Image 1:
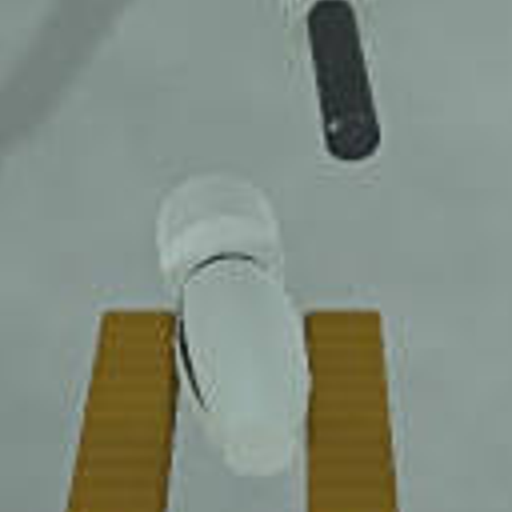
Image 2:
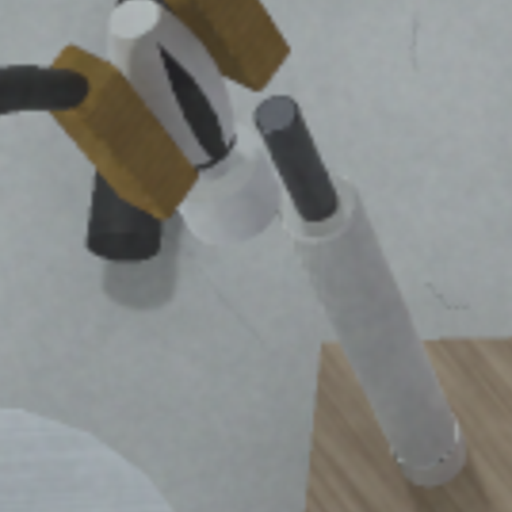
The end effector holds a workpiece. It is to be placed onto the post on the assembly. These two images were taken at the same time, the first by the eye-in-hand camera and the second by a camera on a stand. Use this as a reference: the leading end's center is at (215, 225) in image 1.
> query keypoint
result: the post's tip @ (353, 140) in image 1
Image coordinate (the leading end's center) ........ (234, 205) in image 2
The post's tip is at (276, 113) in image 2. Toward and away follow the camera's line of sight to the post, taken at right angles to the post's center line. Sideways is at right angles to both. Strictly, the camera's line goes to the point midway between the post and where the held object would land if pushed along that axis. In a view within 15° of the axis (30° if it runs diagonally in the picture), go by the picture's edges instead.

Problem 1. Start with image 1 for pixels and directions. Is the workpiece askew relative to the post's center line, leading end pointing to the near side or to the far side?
far side

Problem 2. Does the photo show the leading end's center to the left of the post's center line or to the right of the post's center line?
left

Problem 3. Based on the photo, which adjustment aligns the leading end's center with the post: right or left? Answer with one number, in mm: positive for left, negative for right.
-14.5

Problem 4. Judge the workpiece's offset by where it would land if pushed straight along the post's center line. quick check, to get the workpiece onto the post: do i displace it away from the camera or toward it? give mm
toward the camera, 4.5 mm

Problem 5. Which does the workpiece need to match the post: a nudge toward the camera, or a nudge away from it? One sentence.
It needs a nudge toward the camera.
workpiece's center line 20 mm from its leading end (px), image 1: (236, 330)
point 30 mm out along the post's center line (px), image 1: (389, 334)
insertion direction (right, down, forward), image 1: [-0.06, -0.62, 0.78]
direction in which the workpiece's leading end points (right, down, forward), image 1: [-0.13, -0.49, 0.86]
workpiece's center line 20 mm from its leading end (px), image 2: (182, 109)
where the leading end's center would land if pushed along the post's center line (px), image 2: (244, 225)
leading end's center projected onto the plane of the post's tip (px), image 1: (214, 193)

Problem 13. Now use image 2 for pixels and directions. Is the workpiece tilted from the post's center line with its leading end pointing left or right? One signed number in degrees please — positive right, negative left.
0.6

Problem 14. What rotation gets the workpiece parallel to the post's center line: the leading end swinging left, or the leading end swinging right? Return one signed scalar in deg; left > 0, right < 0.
0.6
